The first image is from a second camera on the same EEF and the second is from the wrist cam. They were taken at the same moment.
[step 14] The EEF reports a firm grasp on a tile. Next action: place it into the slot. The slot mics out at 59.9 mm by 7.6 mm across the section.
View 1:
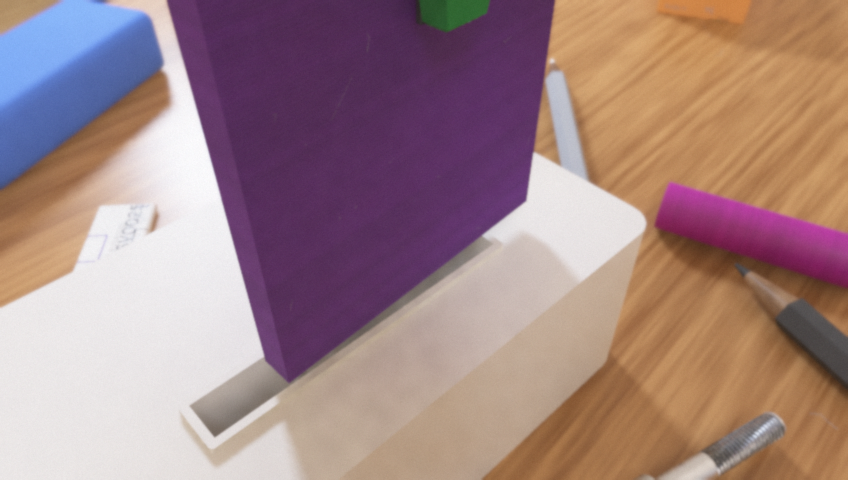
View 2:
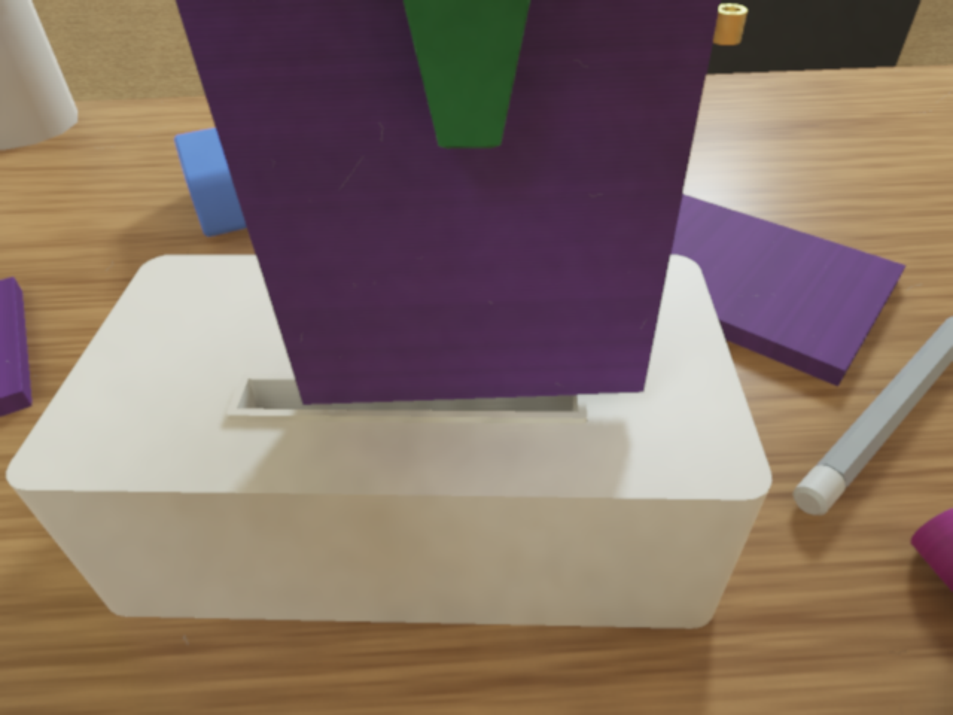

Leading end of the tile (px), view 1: (410, 272)
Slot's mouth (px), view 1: (358, 315)
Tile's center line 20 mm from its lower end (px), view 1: (409, 185)
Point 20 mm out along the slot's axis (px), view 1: (348, 228)
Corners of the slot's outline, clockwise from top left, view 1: (188, 405), (465, 224), (493, 243), (214, 438)
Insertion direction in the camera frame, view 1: [0.01, 0.73, 0.68]
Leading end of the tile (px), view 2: (472, 387)
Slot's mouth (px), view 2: (408, 394)
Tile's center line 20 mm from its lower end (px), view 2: (467, 297)
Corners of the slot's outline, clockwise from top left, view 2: (248, 378), (575, 381), (578, 412), (236, 409)
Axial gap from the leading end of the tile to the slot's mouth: 2.8 mm
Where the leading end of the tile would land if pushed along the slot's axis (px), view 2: (473, 398)
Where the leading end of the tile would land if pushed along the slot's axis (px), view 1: (411, 283)
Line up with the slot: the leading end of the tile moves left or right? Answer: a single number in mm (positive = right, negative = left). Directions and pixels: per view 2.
-11.4
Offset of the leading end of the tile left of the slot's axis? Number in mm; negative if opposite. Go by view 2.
-11.4
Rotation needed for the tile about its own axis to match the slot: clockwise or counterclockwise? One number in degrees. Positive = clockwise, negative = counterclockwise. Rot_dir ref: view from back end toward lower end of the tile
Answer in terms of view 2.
3
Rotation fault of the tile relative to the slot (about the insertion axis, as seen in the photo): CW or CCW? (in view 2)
CCW
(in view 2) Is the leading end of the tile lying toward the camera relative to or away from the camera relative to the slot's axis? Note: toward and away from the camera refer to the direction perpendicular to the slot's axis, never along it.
Toward
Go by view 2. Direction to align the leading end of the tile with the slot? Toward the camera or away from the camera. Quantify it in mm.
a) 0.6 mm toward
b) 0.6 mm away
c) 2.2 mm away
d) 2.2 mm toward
c
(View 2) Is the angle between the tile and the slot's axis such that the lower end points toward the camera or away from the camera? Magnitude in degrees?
Away, 1 degree
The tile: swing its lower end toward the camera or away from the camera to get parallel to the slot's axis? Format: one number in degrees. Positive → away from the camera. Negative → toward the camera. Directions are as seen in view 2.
-1
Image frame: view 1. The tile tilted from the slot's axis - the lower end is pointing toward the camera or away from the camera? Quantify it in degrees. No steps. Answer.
Away, 1 degree
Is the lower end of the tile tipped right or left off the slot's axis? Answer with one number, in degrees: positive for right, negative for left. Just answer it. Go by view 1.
0
